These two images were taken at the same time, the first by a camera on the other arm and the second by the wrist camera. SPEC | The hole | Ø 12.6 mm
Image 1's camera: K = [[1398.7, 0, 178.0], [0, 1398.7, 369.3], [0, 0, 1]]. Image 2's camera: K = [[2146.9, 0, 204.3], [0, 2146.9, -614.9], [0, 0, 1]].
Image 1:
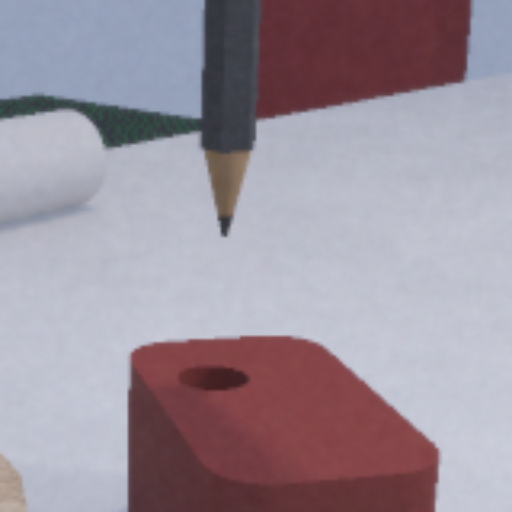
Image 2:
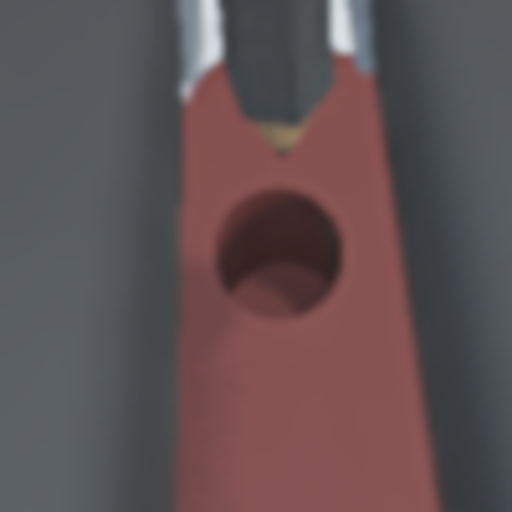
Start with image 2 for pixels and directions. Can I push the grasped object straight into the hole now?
Yes. It's lined up and straight, so push it straight in.
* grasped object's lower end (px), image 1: (224, 236)
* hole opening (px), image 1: (213, 377)
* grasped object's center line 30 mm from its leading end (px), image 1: (230, 53)
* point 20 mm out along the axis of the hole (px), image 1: (216, 265)
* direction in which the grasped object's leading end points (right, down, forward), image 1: [-0.02, 0.94, 0.33]
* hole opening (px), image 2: (278, 252)
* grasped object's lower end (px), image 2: (283, 150)
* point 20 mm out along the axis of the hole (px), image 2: (272, 169)
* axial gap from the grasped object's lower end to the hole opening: 25.2 mm
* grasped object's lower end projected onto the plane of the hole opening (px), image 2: (290, 257)
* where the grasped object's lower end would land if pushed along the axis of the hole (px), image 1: (219, 378)
